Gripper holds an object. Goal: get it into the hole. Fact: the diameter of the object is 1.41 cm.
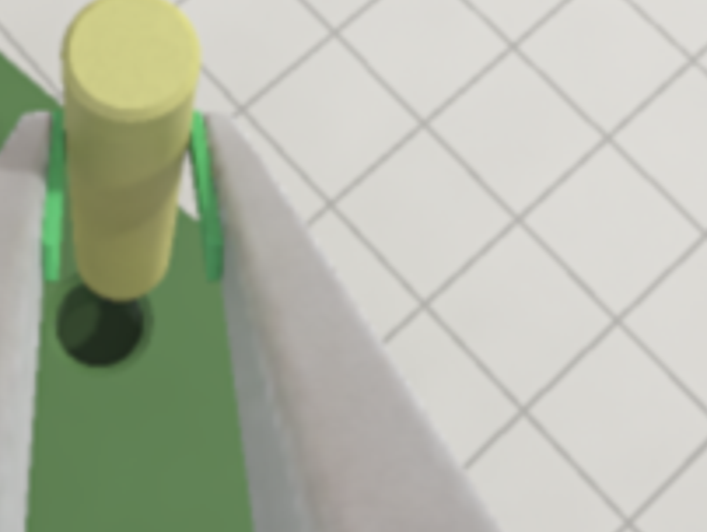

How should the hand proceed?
Shift the object 4 mm to the left and 6 mm toward the bottom of the picture. Then slide it straight in.
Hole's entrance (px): (99, 321)
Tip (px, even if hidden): (121, 254)
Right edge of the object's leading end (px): (161, 254)
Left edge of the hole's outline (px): (54, 321)
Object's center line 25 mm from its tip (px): (123, 209)
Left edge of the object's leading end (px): (82, 254)
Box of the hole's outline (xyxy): [54, 276, 143, 366]
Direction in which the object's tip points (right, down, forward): [0.00, 0.39, 0.92]
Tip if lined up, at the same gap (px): (98, 293)
